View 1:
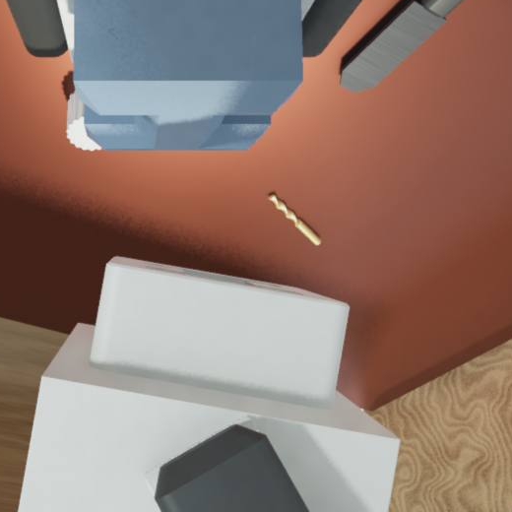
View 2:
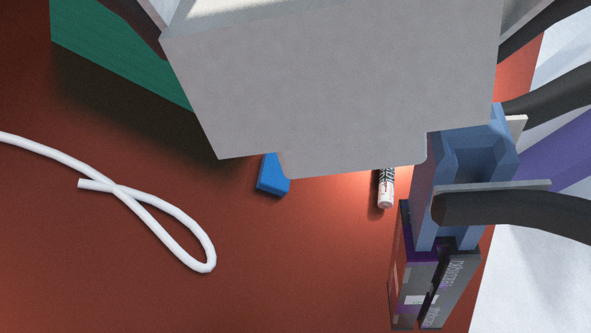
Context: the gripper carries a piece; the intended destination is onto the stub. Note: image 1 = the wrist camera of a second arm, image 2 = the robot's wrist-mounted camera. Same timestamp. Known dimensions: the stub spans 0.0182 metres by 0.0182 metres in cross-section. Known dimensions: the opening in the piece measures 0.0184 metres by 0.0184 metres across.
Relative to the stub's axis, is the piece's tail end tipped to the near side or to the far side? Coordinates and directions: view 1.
Far side
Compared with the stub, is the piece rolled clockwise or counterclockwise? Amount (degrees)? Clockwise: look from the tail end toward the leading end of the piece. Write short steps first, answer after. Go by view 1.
Across its leading end, its midline runs from (110, 258) to (322, 295)
Matched to the stub, that would run from (110, 258) to (322, 295)
So it's rolled about 0°
Answer: 0°
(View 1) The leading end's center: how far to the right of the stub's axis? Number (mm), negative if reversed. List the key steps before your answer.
Leading end at (216, 276), stub at (180, 133)
Gap along the axis ≈ 11.6 mm
Pushed straight on, it lands at (215, 186)
Its miss has a component of 33.0 px right
Scale that way ≈ 9.13 px/mm
Offset = 33.0 / 9.13 = 3.6 mm
Answer: +3.6
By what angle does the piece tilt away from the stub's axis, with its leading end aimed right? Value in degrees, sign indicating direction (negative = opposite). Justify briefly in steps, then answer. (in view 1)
Leading end at (216, 276)
20 mm back along its center line: (189, 432)
If it were straight, that would be at (218, 438)
The difference has a component of 29.1 px left
At about 8.01 px/mm, that's 29.1 / 8.01 = 3.6 mm
Its tail end leans asin(3.6 / 20) = 10° that way, so its leading end points right
Answer: +10
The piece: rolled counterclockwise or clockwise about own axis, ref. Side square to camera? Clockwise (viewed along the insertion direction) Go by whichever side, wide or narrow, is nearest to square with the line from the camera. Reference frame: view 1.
Clockwise
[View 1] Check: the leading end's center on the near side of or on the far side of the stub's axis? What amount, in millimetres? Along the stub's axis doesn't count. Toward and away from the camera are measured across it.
Far side, 28.5 mm
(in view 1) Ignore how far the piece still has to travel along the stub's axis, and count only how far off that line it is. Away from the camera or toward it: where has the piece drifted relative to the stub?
Away from it
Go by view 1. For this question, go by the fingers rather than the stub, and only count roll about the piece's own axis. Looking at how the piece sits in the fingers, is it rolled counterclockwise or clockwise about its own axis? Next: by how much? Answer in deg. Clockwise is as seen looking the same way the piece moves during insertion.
Clockwise, 2°
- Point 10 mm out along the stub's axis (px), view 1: (181, 242)
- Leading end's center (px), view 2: (350, 125)
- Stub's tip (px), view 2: (471, 128)
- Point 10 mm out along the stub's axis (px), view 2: (481, 98)
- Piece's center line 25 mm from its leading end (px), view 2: (331, 15)
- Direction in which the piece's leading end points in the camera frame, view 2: [0.22, 0.68, 0.70]
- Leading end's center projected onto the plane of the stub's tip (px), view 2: (352, 157)
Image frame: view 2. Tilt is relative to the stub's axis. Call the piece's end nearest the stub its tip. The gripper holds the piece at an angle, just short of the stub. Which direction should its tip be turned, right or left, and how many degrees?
Left, 8 degrees
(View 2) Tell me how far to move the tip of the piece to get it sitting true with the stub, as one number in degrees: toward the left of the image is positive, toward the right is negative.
8°
